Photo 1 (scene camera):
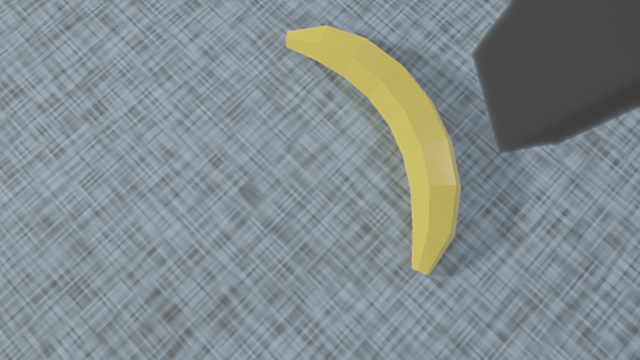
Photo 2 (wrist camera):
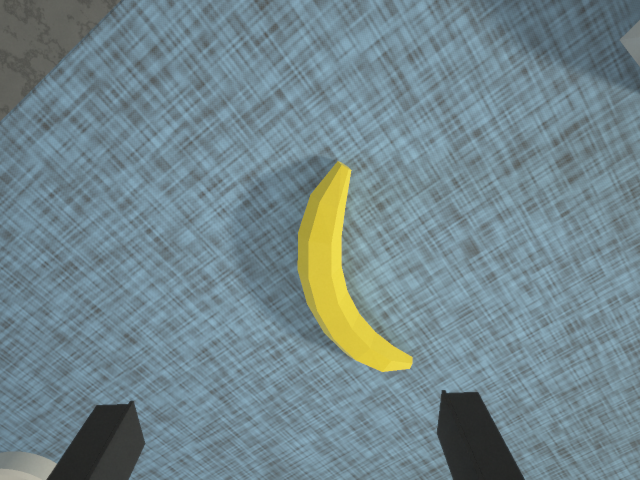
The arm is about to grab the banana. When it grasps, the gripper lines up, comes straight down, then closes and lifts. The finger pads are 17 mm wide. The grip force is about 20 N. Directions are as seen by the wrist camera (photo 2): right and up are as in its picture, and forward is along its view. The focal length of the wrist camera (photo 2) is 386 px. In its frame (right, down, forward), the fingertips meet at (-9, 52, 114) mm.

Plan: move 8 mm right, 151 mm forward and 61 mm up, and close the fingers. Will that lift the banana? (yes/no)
yes

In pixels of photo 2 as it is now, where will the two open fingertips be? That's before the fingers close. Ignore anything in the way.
(254, 229) and (382, 225)

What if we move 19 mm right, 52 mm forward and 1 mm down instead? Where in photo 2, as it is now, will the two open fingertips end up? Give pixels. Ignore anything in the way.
(239, 367) and (444, 360)

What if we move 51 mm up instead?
(140, 249) and (438, 239)

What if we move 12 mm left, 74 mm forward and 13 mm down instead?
(186, 376) and (367, 370)

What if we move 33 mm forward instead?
(180, 381) and (412, 373)

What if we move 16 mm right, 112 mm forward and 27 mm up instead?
(257, 285) and (407, 280)

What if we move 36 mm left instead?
(16, 422) and (315, 411)

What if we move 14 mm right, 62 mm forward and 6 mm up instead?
(233, 344) and (426, 337)
